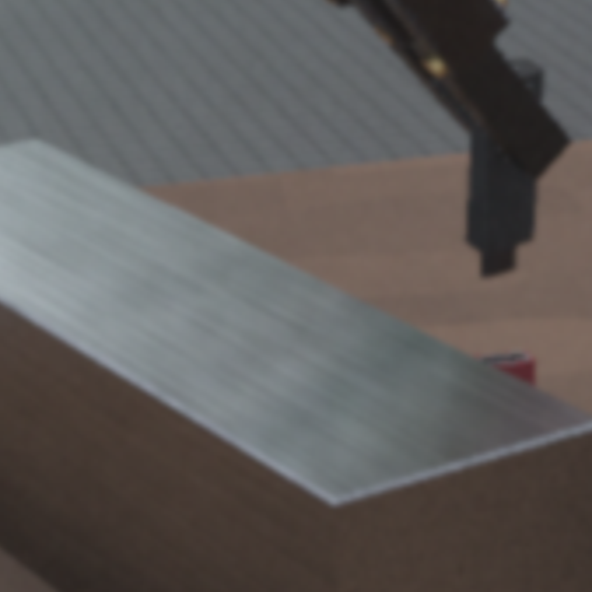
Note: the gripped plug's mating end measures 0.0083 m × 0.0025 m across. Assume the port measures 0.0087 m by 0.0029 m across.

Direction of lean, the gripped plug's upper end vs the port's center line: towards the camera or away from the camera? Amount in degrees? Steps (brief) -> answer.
If it were straight, the gripped plug would be seen about 70° from end-on
It's seen about 60° from end-on
Its upper end leans 70 - 60 = 10° towards the camera, so its bottom points away from the camera
Answer: towards, 10°
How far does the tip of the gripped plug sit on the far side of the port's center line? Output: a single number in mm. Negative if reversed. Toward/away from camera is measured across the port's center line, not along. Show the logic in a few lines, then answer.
Bottom at (497, 272), port at (503, 358)
Gap along the axis ≈ 15.1 mm
Pushed straight in, it lands at (497, 345)
Its miss has a component of 13.4 px away from the camera
Scale that way ≈ 1.89 px/mm
Offset = 13.4 / 1.89 = 7.1 mm
Answer: 7.1
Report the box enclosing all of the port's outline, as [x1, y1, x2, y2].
[481, 354, 525, 362]
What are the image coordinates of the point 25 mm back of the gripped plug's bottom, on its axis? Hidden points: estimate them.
(504, 159)
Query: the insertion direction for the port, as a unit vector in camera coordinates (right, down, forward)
[0.03, 0.94, 0.33]
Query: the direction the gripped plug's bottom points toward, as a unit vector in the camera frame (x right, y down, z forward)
[0.00, 0.87, 0.50]
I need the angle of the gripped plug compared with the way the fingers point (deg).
39°
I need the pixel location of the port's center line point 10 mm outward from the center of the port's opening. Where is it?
(504, 310)
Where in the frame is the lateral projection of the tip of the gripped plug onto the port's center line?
(504, 285)
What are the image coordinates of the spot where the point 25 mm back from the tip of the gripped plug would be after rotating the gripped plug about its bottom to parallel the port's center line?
(498, 149)
